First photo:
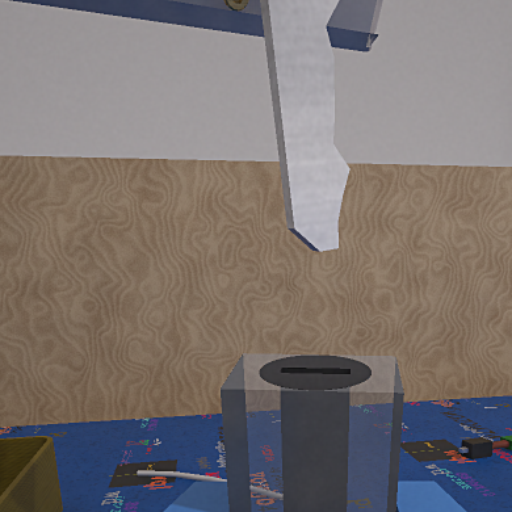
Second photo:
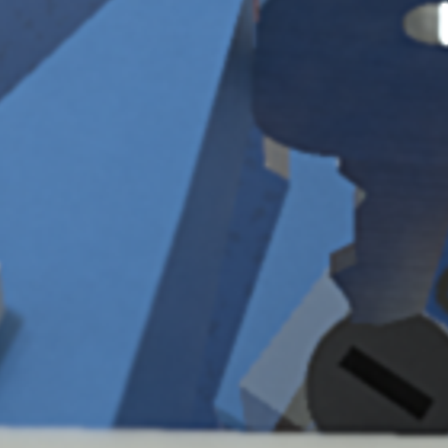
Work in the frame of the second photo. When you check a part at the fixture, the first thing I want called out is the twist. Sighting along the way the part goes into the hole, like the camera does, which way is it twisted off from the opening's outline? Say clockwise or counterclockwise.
counterclockwise

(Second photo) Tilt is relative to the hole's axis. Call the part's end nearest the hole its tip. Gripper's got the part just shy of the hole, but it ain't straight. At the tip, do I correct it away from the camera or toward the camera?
Toward

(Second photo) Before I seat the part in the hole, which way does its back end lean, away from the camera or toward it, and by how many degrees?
Toward the camera, by 3 degrees.

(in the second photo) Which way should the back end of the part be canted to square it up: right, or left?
It should be canted left.

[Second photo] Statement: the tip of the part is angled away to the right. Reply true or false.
false

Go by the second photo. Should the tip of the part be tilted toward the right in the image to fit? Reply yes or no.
yes

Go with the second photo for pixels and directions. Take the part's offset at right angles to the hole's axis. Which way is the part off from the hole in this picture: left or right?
left
